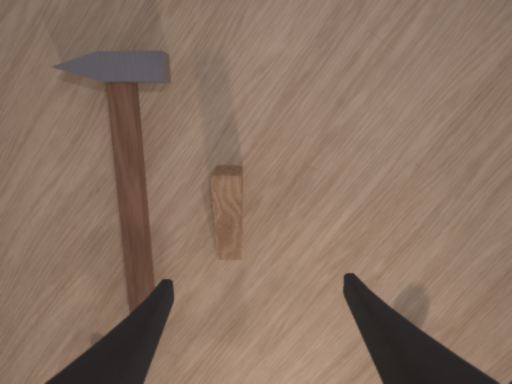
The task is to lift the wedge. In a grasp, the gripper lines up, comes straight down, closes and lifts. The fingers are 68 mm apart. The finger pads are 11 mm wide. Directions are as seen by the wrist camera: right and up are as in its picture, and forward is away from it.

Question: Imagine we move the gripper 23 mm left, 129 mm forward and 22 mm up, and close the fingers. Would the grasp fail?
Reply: Yes
